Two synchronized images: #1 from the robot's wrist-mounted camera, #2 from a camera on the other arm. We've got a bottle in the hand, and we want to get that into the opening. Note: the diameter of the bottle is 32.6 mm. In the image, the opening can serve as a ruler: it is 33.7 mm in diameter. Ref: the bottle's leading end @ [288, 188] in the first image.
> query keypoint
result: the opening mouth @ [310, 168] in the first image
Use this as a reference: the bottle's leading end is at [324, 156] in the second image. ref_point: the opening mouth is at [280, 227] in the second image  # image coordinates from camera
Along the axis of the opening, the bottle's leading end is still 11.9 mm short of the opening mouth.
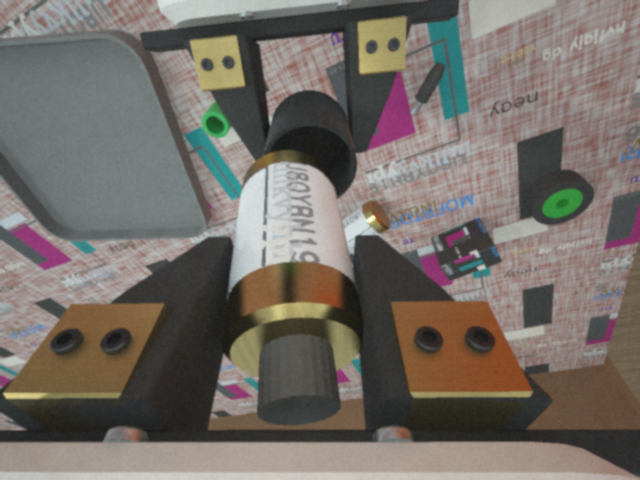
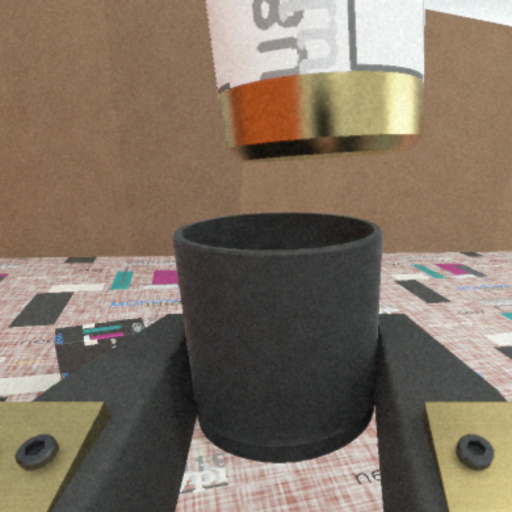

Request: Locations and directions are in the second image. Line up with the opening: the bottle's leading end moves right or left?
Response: left
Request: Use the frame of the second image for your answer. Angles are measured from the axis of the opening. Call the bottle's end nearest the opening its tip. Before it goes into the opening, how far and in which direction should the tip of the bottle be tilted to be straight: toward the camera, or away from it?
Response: 3.4° away from the camera
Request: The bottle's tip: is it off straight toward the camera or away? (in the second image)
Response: Toward, by 3.4°.
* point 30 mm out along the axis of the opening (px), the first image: [310, 214]
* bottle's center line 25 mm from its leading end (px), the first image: [290, 235]
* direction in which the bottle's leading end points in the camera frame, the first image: [-0.10, -0.69, 0.72]
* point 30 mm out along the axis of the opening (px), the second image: [271, 30]
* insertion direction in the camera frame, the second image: [0.00, 0.92, 0.38]
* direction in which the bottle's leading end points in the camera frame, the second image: [0.07, 0.94, 0.33]
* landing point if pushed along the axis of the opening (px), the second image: [325, 227]
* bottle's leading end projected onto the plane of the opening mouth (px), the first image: [289, 172]
